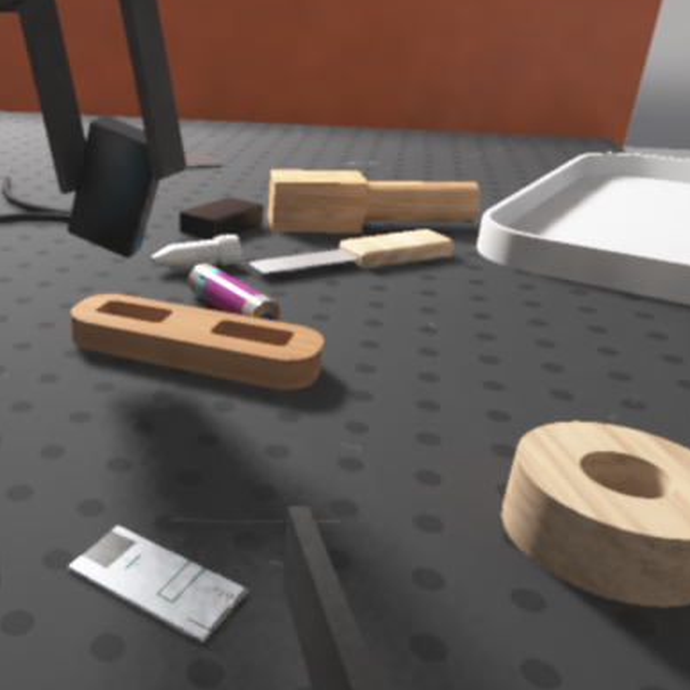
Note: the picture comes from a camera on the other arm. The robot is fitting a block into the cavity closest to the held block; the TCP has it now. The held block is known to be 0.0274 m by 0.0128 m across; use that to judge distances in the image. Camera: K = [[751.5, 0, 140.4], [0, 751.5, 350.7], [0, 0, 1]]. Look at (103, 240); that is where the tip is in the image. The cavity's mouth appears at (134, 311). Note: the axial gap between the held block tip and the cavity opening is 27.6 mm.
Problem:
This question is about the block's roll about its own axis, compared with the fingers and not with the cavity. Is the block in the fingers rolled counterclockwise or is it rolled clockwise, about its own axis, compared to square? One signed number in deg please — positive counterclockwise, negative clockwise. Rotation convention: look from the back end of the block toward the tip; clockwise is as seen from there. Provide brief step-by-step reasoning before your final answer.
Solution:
Across its tip, its midline runs from (74, 227) to (133, 253)
Square in the fingers, that would run from (76, 226) to (132, 255)
So it's rolled about 6° counterclockwise
Answer: 6
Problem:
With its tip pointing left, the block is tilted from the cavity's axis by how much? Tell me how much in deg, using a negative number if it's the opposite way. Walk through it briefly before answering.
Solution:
Tip at (103, 240)
30 mm back along its center line: (121, 168)
If it were straight, that would be at (101, 161)
The difference has a component of 20.2 px right
At about 2.76 px/mm, that's 20.2 / 2.76 = 7.3 mm
Its back end leans asin(7.3 / 30) = 14° that way, so its tip points left
Answer: 14
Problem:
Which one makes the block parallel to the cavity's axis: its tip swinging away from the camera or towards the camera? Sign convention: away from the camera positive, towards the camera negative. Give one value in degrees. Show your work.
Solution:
If it were straight, the block would be seen about 73° from end-on
It's seen about 62° from end-on
Its back end leans 73 - 62 = 11° towards the camera, so its tip points away from the camera
Answer: -11
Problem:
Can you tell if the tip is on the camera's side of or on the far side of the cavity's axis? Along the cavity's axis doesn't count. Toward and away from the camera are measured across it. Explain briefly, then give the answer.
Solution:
Tip at (103, 240), cavity at (134, 311)
Gap along the axis ≈ 27.6 mm
Pushed straight in, it lands at (105, 307)
Its miss has a component of 4.4 px away from the camera
Scale that way ≈ 0.97 px/mm
Offset = 4.4 / 0.97 = 4.5 mm
Answer: far side
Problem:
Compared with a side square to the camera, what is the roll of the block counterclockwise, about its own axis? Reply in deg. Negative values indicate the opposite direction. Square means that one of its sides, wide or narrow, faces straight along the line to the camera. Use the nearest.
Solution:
-19
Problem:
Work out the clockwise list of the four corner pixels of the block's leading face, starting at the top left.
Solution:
(67, 232), (80, 222), (139, 248), (127, 259)
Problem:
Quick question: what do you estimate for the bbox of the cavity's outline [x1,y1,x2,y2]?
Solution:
[92, 299, 175, 324]
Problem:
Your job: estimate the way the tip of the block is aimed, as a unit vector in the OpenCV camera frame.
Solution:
[-0.24, 0.78, 0.57]
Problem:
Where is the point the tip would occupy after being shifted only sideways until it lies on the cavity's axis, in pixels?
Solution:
(133, 243)
